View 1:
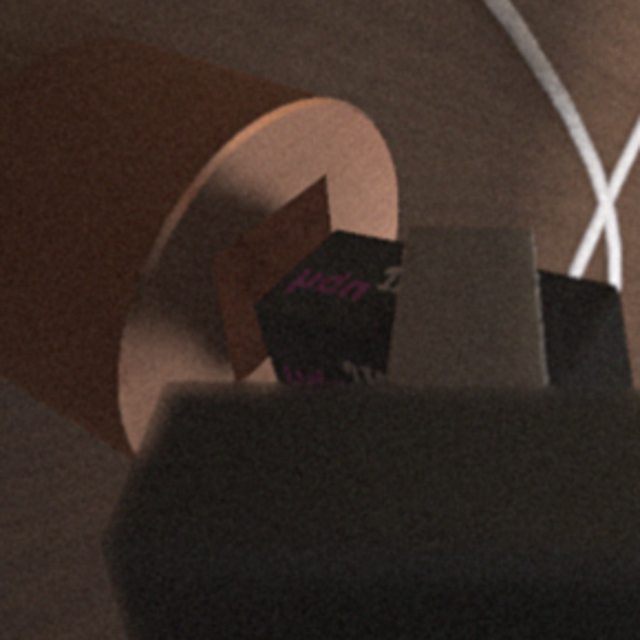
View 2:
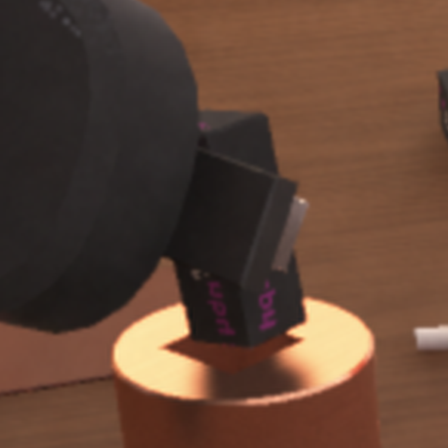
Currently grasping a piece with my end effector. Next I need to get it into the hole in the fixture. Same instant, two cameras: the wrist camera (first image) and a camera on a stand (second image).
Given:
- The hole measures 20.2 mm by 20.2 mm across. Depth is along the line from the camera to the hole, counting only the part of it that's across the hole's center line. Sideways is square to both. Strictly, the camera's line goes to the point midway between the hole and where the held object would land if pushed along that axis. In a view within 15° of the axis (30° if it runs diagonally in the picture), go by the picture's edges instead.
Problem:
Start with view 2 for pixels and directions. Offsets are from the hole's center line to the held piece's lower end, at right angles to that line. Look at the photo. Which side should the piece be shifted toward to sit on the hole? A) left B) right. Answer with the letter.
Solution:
A
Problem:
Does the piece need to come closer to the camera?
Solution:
No.
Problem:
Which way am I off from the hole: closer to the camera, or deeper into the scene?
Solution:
Closer to the camera.
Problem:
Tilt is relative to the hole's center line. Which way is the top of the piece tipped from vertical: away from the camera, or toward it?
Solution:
away
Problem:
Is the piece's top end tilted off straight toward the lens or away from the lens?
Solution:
Away from the lens, 8 degrees.
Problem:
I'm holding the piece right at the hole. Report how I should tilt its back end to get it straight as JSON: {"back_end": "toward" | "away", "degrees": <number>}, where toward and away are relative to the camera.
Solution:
{"back_end": "toward", "degrees": 8}
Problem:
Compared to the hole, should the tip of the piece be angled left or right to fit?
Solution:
Left.
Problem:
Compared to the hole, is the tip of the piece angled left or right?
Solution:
Right.
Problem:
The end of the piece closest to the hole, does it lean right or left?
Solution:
It leans right.
